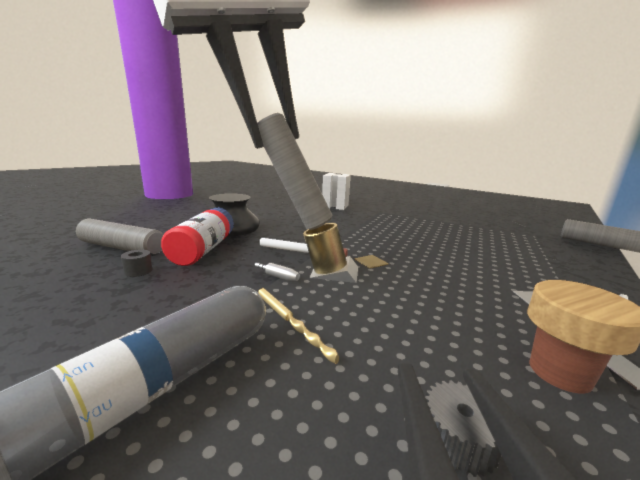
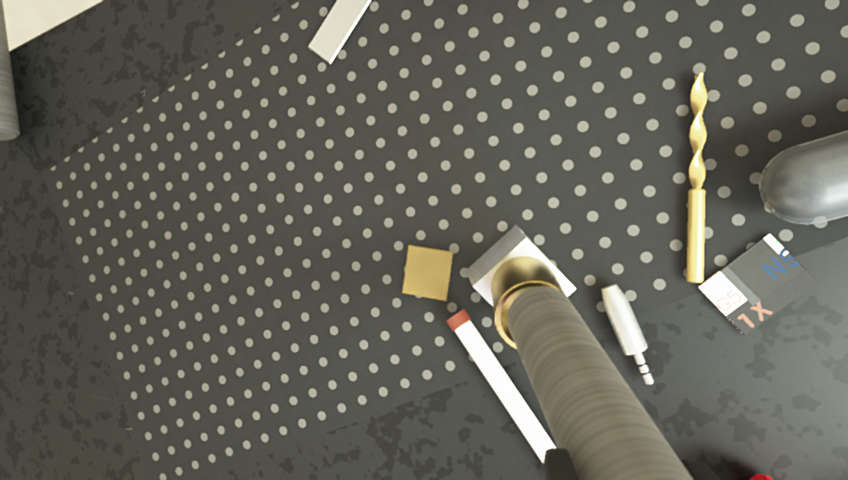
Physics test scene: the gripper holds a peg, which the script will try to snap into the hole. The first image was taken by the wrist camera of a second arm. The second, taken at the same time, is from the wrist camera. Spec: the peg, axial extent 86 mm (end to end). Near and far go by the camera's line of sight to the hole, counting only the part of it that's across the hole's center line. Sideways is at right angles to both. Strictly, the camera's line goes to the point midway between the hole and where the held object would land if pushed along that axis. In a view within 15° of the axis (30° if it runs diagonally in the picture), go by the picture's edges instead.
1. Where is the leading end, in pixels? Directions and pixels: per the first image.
(320, 223)
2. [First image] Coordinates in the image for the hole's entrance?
(320, 228)
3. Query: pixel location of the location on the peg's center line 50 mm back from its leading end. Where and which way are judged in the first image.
(290, 165)
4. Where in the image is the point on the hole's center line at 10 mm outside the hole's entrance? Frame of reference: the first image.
(316, 217)
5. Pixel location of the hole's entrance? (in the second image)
(534, 318)
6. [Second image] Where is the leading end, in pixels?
(538, 313)
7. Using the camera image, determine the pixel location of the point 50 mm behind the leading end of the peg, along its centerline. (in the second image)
(589, 409)
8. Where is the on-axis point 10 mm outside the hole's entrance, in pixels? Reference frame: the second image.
(537, 329)
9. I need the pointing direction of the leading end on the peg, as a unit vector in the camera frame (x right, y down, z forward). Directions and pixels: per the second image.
[-0.06, -0.37, 0.93]
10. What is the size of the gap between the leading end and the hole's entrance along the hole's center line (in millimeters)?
4.7 mm
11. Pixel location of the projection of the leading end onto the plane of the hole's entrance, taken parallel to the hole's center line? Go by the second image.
(536, 308)
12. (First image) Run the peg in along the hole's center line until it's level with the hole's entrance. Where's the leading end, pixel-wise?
(322, 229)
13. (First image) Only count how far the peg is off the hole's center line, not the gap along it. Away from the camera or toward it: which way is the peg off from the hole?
toward
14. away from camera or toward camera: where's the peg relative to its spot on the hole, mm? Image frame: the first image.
toward camera, 3.5 mm
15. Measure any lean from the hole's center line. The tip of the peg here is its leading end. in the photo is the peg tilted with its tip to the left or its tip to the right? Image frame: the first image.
right
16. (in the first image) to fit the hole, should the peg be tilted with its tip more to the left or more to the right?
left
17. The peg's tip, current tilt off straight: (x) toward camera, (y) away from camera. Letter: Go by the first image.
x
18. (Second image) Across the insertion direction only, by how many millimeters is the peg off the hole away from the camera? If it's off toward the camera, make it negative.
-3.3 mm
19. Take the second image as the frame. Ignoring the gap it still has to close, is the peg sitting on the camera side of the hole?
Yes
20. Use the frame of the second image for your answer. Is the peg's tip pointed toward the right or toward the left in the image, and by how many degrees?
Toward the left, 5°
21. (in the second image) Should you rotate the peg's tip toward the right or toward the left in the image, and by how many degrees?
Toward the right, 5°
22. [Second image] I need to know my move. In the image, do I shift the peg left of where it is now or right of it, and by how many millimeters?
Left of it, 1.8 mm
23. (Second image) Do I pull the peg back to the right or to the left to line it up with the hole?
left
